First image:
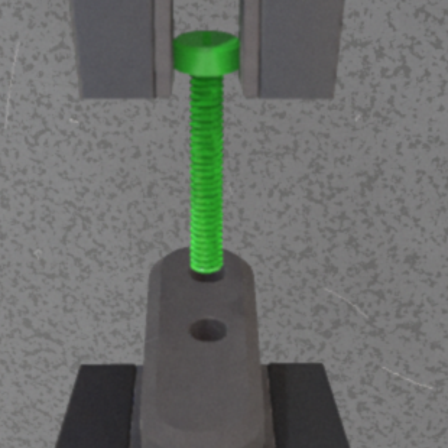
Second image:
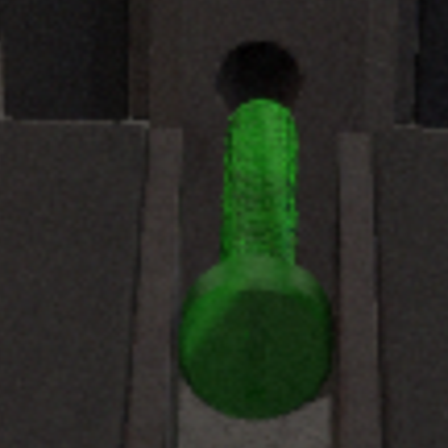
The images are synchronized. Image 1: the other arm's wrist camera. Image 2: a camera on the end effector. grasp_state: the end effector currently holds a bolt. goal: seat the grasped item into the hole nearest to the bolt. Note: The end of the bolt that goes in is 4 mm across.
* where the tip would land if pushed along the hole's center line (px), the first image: (206, 327)
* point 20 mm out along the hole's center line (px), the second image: (256, 181)
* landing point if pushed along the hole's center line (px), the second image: (262, 86)
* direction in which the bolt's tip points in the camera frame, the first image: [-0.01, 0.87, 0.50]
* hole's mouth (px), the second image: (258, 82)
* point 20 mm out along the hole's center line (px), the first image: (208, 192)
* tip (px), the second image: (261, 130)
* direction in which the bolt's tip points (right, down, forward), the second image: [-0.02, -0.34, 0.94]
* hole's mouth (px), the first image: (208, 328)
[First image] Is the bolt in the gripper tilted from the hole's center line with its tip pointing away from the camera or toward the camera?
toward
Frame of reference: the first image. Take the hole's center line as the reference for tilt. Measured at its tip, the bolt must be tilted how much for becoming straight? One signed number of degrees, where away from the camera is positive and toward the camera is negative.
+6°
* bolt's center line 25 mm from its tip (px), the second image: (256, 326)
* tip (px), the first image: (206, 265)
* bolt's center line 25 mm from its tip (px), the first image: (206, 65)
